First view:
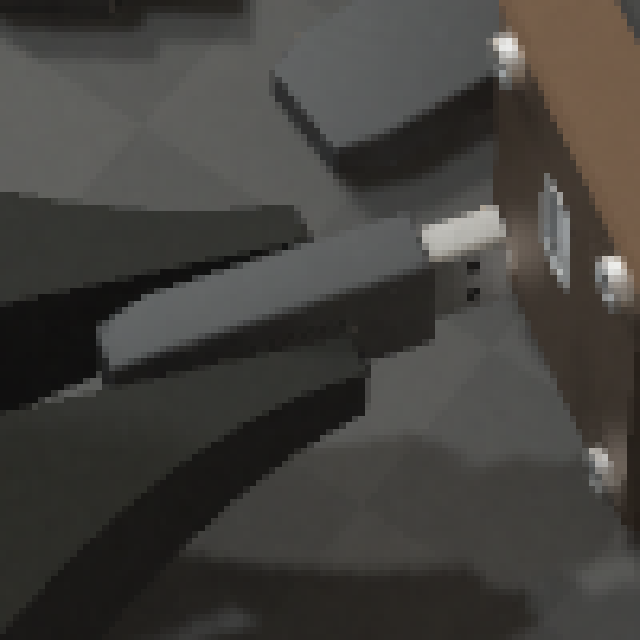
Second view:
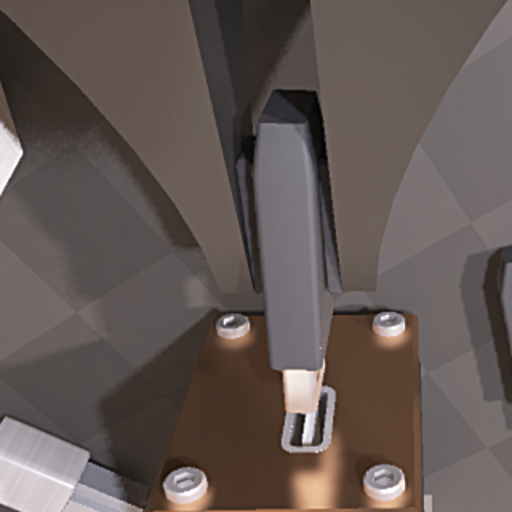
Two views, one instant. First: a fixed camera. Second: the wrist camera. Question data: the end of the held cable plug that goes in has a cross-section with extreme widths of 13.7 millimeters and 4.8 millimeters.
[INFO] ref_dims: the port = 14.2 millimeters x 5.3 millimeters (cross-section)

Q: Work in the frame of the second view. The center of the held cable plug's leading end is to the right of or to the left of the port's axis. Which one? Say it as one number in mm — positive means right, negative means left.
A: 0.0
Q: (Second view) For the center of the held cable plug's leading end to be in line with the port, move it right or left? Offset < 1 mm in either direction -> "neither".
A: neither
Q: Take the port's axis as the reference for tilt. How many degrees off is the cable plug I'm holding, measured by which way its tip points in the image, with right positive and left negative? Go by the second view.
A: -2.2°
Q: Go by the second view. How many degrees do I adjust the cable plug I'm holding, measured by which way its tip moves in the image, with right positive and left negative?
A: 2.2°
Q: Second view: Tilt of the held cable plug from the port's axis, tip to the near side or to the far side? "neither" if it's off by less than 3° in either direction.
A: neither
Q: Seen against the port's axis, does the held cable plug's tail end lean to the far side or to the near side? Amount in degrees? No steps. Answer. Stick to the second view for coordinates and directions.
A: far side, 1.0°
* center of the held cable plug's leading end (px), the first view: (502, 250)
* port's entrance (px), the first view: (556, 231)
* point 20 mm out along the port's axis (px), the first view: (383, 291)
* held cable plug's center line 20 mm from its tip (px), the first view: (326, 307)
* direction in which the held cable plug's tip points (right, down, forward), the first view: [0.93, -0.31, 0.17]
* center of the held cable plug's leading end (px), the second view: (306, 387)
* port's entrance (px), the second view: (309, 417)
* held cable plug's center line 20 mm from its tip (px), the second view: (299, 275)
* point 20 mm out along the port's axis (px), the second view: (298, 314)
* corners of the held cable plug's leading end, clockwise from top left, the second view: (296, 362), (325, 362), (316, 414), (284, 413)
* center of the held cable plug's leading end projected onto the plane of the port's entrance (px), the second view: (309, 417)
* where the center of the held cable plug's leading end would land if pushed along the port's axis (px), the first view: (556, 231)
